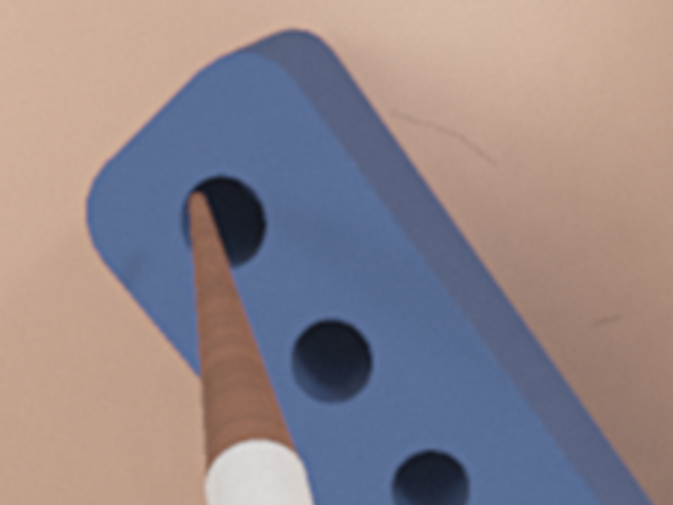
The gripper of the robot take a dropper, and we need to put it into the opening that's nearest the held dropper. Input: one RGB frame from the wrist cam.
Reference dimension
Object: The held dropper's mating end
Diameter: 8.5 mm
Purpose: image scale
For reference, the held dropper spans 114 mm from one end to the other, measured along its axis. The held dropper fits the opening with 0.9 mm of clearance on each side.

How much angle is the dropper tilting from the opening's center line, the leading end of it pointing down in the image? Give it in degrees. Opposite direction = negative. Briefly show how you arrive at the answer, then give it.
Leading end at (197, 201)
50 mm back along its center line: (251, 461)
If it were straight, that would be at (104, 291)
The difference has a component of 177.8 px down in the image
At about 12.03 px/mm, that's 177.8 / 12.03 = 14.8 mm
Its tail end leans asin(14.8 / 50) = 17° that way, so its leading end points up in the image
Final answer: -17

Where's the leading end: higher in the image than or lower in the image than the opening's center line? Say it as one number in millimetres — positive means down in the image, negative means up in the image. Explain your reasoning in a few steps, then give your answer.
Leading end at (197, 201), opening at (223, 223)
Gap along the axis ≈ 8.2 mm
Pushed straight in, it lands at (207, 190)
Its miss has a component of 32.1 px up in the image
Scale that way ≈ 9.34 px/mm
Offset = 32.1 / 9.34 = 3.4 mm
Final answer: -3.4

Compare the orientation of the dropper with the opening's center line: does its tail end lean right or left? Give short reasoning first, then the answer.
Leading end at (197, 201)
50 mm back along its center line: (251, 461)
If it were straight, that would be at (104, 291)
The difference has a component of 130.0 px right
At about 11.6 px/mm, that's 130.0 / 11.6 = 11.2 mm
Its tail end leans asin(11.2 / 50) = 13° that way, so its leading end points left
Final answer: right
